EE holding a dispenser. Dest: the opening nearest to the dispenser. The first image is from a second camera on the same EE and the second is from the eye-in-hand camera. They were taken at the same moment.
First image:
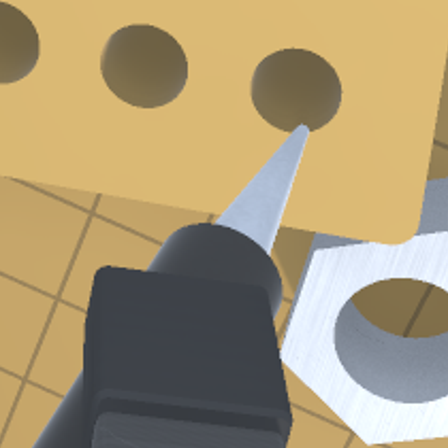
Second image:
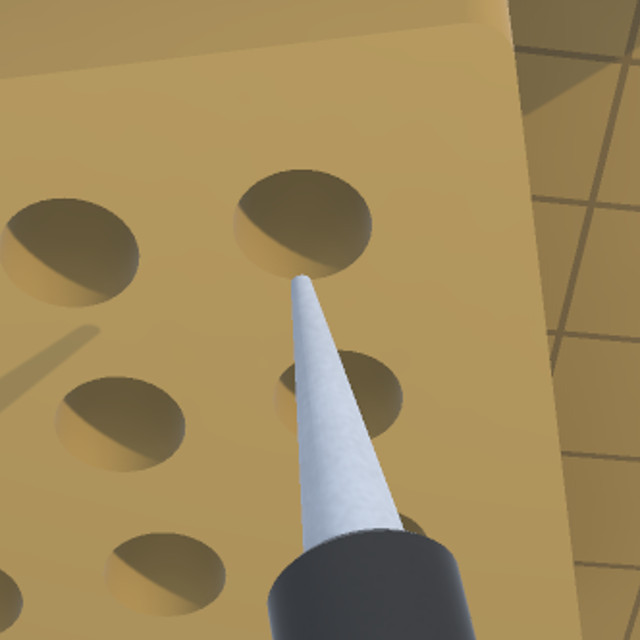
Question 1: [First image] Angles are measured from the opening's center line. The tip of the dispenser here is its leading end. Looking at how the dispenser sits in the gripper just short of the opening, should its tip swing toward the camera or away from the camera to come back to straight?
Its tip should swing 9° away from the camera.
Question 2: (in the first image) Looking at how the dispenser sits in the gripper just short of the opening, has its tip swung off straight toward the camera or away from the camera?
Its tip has swung 9° toward the camera.
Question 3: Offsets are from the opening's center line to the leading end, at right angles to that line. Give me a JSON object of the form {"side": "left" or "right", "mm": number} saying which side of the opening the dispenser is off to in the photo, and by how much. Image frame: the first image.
{"side": "right", "mm": 2.6}
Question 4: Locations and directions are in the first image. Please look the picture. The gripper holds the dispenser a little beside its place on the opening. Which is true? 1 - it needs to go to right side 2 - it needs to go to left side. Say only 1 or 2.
2
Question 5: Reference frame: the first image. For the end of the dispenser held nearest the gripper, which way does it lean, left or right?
left
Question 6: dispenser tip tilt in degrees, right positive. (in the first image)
7
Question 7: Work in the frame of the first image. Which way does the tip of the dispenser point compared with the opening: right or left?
Right
